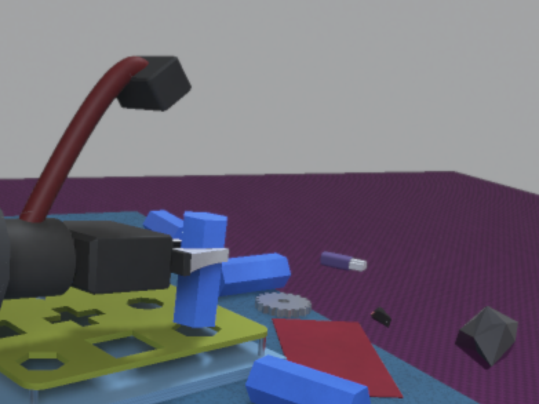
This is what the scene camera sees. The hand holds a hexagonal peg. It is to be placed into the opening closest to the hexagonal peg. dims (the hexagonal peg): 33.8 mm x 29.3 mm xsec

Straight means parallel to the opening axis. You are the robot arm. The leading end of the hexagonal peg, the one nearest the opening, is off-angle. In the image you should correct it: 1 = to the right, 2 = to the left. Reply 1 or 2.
1

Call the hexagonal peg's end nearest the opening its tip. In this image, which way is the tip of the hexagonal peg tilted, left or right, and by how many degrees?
Left, 3 degrees

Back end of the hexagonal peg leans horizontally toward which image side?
Right

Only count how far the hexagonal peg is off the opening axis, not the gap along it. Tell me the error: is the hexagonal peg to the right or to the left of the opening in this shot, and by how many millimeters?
To the left, 2.1 millimeters

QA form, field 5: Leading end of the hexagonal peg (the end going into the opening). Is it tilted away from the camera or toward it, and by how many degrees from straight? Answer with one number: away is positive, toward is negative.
-4°

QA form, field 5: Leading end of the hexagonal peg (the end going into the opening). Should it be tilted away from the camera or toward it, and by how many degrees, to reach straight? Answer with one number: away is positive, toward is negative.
4°
